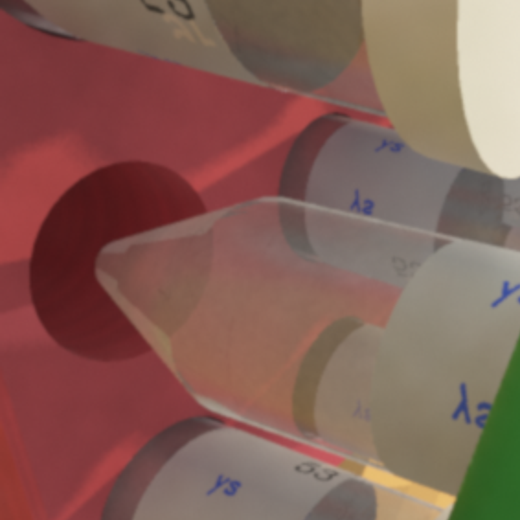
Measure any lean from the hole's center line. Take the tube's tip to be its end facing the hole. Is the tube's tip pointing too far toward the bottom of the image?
Yes
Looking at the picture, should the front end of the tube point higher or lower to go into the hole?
higher
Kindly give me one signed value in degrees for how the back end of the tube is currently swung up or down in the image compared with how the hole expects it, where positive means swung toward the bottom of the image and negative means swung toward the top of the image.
-2°
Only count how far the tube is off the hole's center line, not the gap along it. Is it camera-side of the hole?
Yes.
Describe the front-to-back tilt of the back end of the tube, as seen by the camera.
Leaning toward the camera
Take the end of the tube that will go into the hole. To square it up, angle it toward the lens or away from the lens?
Toward the lens
